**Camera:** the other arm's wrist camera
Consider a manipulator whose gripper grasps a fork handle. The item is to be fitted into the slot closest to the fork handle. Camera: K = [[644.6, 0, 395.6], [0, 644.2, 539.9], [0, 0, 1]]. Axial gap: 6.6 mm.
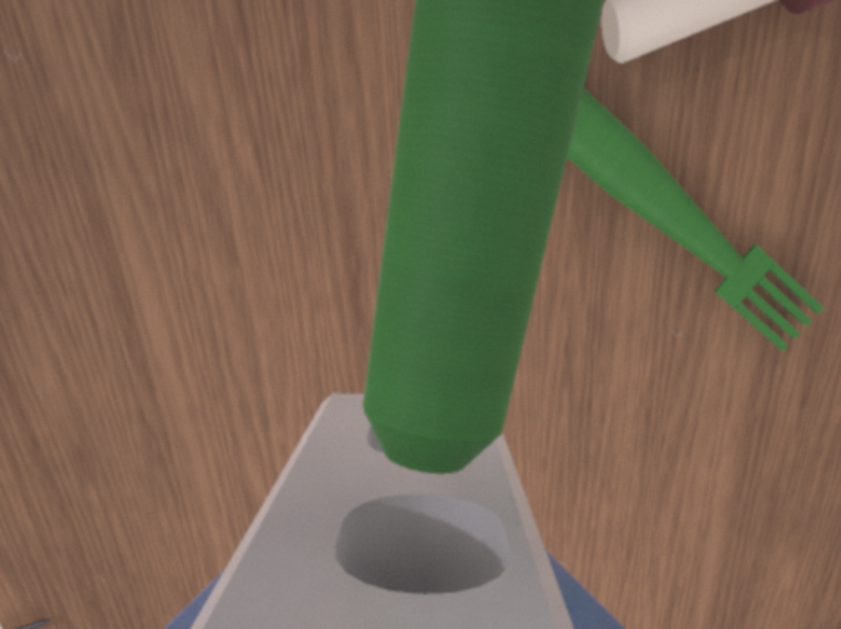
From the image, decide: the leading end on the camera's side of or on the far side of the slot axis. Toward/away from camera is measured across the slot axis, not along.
far side
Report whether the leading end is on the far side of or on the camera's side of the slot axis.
far side
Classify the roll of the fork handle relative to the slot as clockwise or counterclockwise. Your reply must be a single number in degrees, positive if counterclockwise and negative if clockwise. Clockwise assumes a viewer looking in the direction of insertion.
0
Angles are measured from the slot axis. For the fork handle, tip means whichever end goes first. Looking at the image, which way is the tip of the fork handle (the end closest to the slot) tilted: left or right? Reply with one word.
left
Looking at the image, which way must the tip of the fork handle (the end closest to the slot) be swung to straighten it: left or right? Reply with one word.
right
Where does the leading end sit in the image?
(424, 452)
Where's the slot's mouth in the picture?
(422, 536)
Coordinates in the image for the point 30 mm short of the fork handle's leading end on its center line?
(501, 27)
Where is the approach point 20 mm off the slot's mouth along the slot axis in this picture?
(429, 291)
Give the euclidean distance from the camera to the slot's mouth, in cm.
5.6 cm
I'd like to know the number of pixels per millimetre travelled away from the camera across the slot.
5.0
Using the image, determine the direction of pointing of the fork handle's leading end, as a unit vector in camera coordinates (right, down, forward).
[-0.15, 0.88, 0.45]
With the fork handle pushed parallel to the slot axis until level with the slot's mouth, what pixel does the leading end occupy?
(422, 520)
